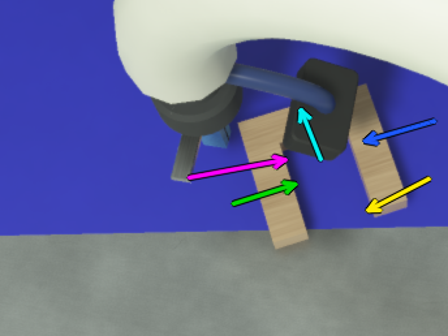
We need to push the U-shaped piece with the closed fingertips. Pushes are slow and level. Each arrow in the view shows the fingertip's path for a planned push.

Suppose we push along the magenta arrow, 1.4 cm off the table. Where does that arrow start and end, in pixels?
From (189, 177) to (284, 159)

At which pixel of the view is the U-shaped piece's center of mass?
(318, 155)

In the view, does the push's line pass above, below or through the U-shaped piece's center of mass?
Through it

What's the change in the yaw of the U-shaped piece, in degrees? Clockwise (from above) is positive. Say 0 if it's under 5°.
0
